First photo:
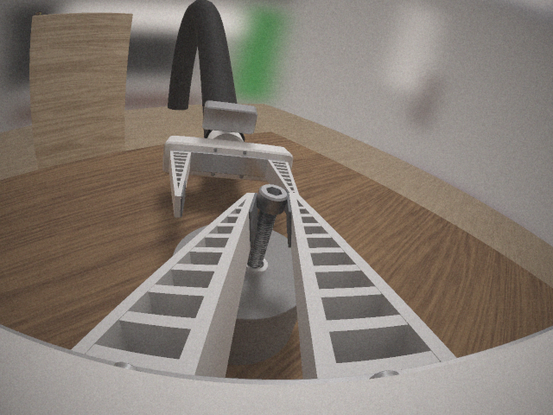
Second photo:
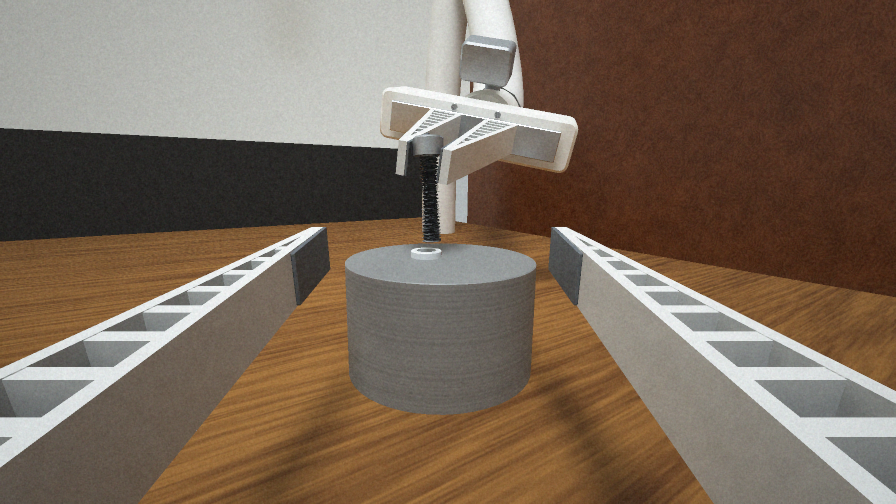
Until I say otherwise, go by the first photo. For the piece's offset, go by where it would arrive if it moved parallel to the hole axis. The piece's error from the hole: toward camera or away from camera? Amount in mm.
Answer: Toward camera, 5.0 mm.

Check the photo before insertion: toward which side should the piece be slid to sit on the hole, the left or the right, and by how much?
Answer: The right, 1.3 mm

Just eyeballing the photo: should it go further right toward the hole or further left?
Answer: It should go further right.

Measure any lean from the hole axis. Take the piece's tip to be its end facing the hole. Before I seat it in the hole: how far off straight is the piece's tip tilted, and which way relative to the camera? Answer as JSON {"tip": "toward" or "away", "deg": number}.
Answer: {"tip": "away", "deg": 2}

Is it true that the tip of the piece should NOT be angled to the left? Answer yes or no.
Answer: yes
